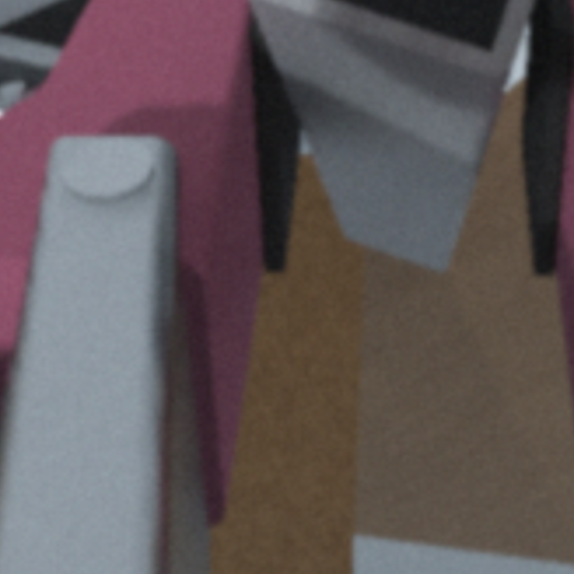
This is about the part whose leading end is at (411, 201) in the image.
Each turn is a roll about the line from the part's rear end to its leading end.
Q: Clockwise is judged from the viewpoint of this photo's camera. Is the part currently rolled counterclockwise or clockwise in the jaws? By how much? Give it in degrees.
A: 18 degrees clockwise
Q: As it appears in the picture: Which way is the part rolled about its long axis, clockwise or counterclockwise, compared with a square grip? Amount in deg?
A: 18 degrees clockwise
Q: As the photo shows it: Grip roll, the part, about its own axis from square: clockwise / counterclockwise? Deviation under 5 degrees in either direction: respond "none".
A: clockwise
